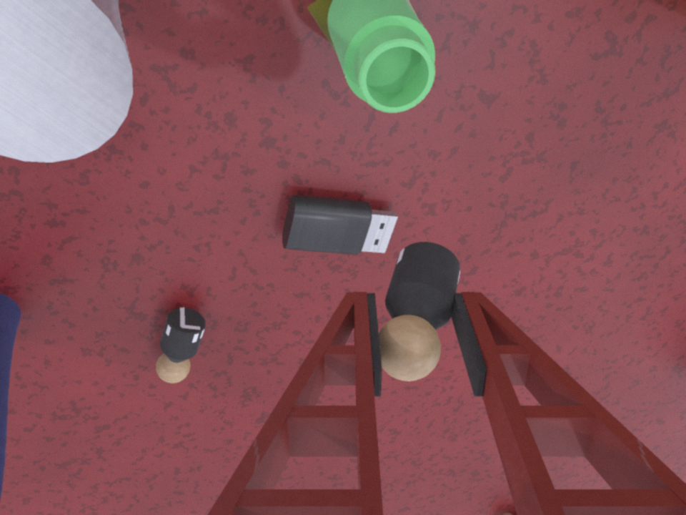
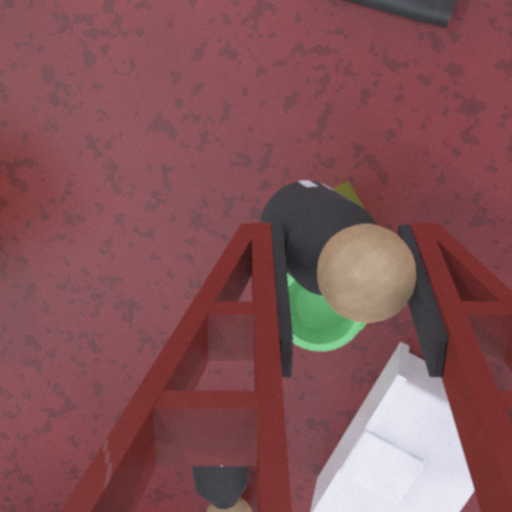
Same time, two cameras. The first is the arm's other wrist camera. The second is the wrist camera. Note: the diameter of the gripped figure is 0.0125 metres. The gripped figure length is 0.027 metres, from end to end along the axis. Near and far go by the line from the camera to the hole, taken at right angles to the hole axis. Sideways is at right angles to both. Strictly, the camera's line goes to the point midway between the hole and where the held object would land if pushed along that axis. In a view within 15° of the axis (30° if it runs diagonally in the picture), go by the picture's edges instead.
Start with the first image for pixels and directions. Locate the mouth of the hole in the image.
(397, 78)
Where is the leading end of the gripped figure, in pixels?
(428, 264)
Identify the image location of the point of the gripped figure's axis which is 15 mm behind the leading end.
(415, 319)
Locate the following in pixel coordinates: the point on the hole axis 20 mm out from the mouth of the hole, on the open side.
(421, 124)
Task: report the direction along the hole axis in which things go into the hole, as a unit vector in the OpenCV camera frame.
[-0.15, -0.65, 0.75]
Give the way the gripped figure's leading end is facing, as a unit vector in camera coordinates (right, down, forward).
[0.27, -0.65, 0.71]
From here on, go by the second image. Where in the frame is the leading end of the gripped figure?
(301, 224)
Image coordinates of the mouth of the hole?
(318, 309)
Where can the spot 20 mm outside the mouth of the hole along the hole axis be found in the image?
(310, 357)
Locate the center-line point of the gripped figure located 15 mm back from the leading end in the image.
(343, 255)
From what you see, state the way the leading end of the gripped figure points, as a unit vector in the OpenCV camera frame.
[-0.27, -0.20, 0.94]
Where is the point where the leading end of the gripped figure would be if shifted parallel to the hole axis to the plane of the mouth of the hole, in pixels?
(316, 172)
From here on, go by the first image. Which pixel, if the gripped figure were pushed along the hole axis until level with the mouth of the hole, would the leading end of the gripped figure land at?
(394, 178)
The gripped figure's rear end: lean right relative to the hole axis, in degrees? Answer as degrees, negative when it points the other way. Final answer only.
-22
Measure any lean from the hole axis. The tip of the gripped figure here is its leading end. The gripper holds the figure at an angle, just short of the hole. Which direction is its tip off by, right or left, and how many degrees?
Right, 22 degrees
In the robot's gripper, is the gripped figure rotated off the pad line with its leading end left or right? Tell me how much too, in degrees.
Right, 15 deg
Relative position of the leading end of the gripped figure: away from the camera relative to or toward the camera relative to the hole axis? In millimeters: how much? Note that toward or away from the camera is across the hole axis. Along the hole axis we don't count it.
Away, 23 mm
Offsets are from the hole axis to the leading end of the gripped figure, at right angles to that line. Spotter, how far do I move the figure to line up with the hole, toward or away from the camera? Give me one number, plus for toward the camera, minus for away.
+23 mm
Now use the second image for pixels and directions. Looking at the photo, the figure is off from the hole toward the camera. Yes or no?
Yes
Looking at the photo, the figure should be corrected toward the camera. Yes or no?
No
